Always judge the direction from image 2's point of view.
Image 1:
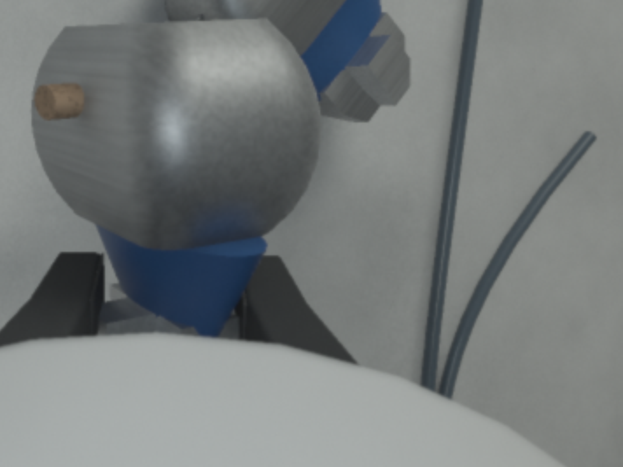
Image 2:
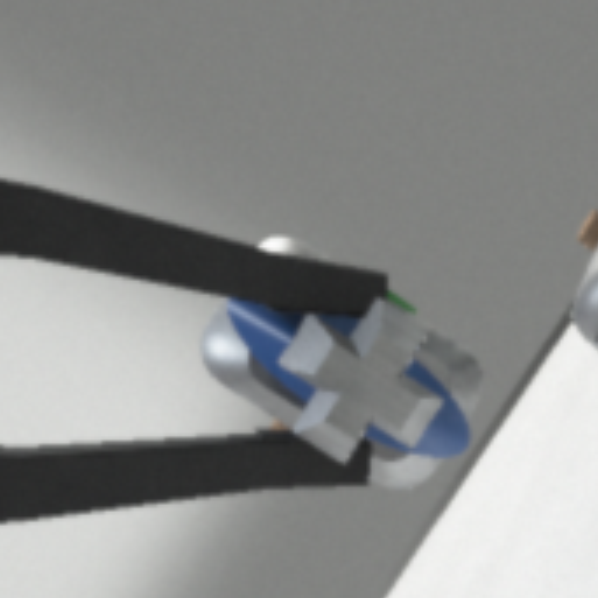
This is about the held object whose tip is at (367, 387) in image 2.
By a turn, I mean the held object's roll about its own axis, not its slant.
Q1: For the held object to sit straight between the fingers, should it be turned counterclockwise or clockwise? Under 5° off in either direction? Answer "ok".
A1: Counterclockwise

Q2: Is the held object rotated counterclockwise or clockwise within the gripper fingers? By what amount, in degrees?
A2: Clockwise, 28°
